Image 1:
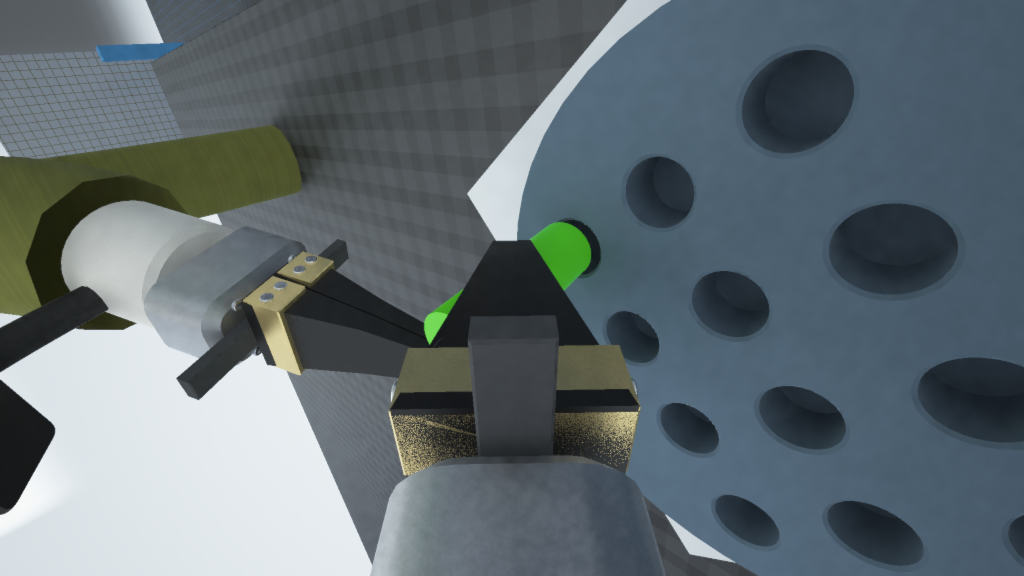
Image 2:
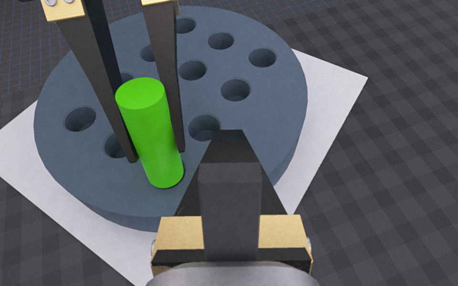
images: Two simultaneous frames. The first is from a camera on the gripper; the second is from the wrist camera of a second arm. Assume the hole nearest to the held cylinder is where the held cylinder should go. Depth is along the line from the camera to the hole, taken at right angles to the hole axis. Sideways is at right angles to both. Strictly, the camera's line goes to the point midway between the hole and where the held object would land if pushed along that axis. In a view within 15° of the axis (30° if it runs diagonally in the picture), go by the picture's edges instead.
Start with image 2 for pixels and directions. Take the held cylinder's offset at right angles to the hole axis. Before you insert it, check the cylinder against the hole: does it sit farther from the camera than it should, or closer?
Closer

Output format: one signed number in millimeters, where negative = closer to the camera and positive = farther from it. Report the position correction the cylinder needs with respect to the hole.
2

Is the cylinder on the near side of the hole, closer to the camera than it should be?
Yes

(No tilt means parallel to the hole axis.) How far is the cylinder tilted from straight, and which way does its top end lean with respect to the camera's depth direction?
7 degrees, top end away from the camera

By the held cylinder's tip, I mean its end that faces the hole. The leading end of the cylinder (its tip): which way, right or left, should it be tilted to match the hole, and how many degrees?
Right, 5°
